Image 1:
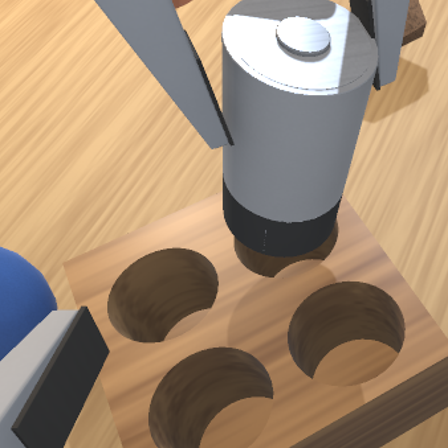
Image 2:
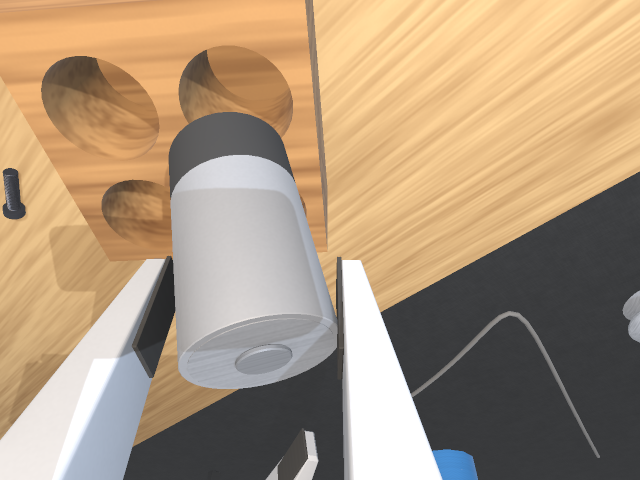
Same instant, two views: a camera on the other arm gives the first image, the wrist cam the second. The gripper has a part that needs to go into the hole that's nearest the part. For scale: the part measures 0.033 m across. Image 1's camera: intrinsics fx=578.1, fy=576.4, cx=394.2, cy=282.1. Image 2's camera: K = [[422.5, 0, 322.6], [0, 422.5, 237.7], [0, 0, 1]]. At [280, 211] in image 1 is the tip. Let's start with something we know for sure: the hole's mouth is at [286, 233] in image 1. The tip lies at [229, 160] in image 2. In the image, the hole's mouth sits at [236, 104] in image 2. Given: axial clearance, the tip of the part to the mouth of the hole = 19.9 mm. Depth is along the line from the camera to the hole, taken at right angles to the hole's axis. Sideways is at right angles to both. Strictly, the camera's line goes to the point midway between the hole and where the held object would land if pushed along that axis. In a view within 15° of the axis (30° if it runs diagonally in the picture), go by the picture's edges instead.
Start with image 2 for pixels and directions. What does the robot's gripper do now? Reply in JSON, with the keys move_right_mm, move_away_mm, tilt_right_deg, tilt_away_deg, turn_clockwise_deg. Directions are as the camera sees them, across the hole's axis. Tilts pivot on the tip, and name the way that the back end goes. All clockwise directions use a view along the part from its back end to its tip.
{"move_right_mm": -3.1, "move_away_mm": -6.9, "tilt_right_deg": -17, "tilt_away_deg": -2, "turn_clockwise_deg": 0}
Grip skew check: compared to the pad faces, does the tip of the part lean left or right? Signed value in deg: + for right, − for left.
-15
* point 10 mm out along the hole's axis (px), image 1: [279, 215]
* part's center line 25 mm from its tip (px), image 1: [287, 154]
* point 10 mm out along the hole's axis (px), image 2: [231, 119]
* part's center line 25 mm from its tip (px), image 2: [240, 224]
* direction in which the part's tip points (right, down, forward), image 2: [-0.25, -0.76, 0.60]
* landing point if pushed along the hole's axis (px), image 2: [239, 126]
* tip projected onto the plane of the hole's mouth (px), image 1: [294, 250]
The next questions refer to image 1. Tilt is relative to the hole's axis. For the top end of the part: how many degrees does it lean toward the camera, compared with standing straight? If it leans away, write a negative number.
+8°
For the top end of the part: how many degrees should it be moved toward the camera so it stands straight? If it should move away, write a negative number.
-8°
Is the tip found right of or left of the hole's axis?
right
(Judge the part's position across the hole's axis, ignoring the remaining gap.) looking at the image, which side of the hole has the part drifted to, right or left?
right
